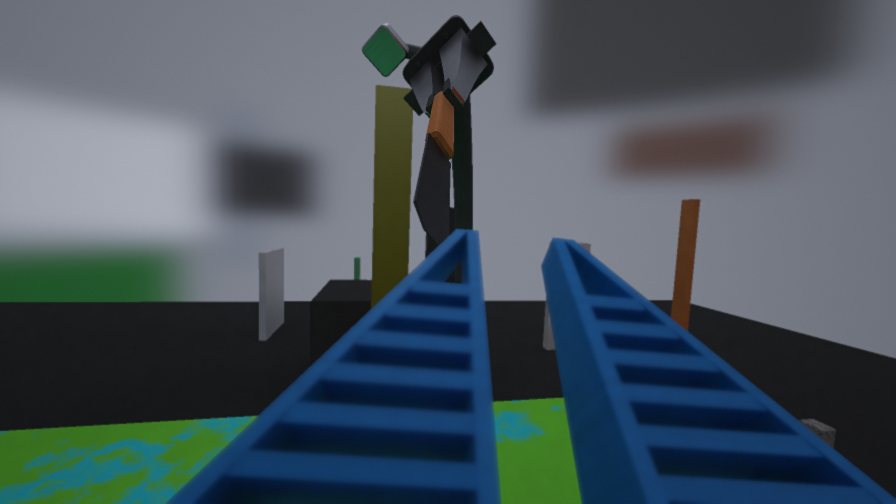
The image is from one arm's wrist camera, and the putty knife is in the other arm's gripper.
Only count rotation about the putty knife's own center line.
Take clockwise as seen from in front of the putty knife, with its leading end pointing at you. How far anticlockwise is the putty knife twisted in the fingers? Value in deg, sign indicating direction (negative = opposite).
-7
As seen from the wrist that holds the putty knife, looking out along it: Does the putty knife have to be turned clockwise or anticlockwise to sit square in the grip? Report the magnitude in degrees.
Clockwise, 7°
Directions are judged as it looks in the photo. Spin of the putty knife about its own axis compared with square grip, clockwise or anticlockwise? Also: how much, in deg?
Clockwise, 7°
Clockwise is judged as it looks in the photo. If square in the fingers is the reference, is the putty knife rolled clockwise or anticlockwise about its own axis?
Clockwise
